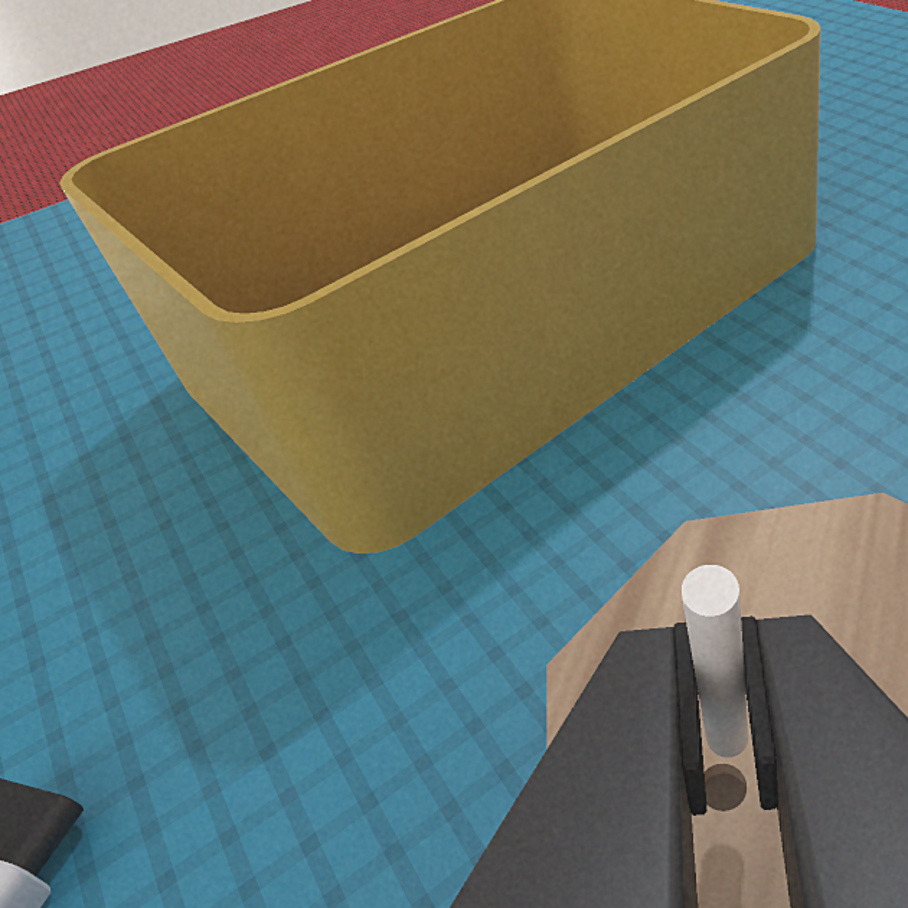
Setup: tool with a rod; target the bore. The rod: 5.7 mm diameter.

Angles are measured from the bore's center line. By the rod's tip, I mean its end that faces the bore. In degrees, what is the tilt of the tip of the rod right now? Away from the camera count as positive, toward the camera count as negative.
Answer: +7°

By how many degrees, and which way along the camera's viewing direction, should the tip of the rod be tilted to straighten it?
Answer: 7° toward the camera

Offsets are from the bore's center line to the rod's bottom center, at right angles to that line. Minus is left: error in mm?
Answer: 1.4 mm

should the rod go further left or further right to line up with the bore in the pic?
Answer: further left

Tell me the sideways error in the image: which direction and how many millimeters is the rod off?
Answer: Right, 1.4 mm
